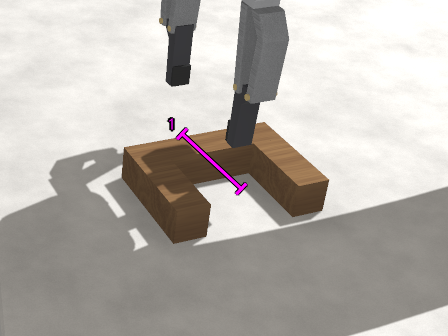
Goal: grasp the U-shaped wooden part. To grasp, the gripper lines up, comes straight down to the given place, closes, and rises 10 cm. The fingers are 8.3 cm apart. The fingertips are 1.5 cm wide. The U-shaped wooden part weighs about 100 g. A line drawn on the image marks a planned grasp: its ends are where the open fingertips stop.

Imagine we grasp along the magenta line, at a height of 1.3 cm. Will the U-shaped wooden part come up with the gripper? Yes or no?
Yes
